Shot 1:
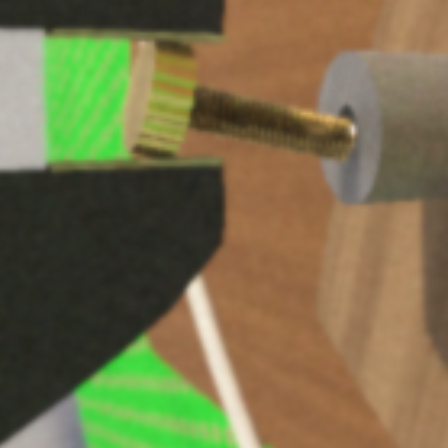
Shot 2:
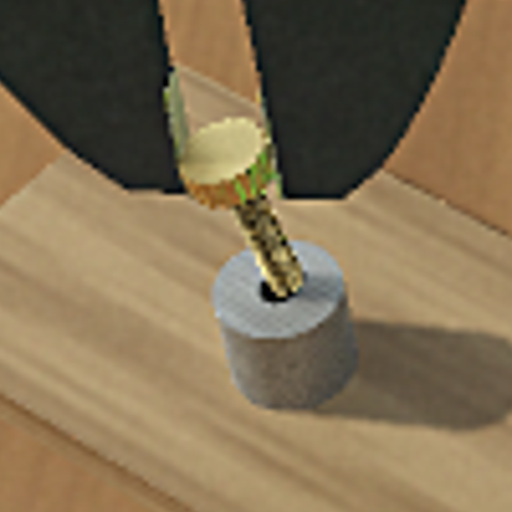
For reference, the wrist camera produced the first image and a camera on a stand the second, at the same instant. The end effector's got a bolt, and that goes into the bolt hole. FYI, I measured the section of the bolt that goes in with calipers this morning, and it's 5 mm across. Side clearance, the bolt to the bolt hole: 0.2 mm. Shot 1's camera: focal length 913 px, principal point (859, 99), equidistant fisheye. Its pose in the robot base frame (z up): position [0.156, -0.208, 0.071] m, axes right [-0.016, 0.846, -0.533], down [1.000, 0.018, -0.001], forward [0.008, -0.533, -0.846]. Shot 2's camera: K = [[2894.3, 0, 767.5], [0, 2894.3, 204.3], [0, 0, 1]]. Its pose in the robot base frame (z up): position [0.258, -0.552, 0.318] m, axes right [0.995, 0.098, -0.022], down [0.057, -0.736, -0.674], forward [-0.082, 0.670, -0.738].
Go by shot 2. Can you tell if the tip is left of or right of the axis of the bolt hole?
Right
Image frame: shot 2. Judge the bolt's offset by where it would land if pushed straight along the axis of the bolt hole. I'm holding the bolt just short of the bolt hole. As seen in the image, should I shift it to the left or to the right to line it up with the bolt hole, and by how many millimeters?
To the left, 1.6 mm
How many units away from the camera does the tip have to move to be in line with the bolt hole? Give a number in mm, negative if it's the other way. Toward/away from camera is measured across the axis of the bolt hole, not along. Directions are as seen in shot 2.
-0.2
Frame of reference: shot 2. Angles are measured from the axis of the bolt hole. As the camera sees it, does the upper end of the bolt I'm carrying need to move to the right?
Yes
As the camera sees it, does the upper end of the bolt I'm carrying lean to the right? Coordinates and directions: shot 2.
No
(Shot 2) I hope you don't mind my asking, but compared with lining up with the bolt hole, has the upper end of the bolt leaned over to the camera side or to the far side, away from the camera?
Far side
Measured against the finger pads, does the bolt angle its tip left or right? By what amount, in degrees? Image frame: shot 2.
12° right
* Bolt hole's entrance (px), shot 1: (346, 128)
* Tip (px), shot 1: (345, 141)
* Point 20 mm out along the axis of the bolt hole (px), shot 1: (184, 131)
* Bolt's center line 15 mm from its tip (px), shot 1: (227, 114)
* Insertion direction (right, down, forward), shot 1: [0.53, 0.00, 0.85]
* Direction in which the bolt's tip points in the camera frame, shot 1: [0.51, 0.21, 0.83]
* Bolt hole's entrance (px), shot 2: (277, 288)
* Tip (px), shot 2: (288, 281)
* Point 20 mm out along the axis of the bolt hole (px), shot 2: (255, 187)
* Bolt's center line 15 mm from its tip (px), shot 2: (249, 206)
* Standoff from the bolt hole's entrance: 0.6 mm
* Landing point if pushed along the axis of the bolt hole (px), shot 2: (289, 284)
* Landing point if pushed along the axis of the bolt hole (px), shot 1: (349, 141)
